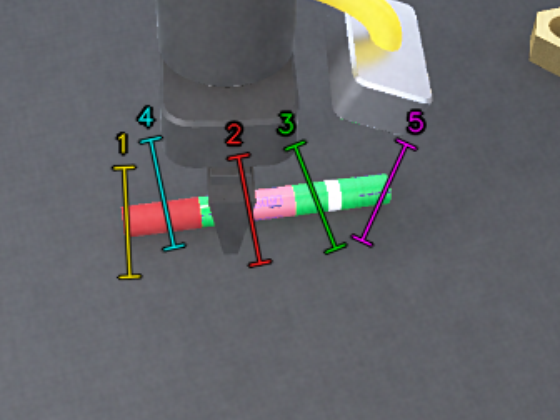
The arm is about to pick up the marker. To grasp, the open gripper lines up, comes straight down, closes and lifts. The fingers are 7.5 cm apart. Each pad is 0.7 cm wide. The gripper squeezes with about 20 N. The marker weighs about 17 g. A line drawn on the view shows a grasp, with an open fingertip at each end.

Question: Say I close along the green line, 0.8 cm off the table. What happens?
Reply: It's held firmly, and lifts cleanly.
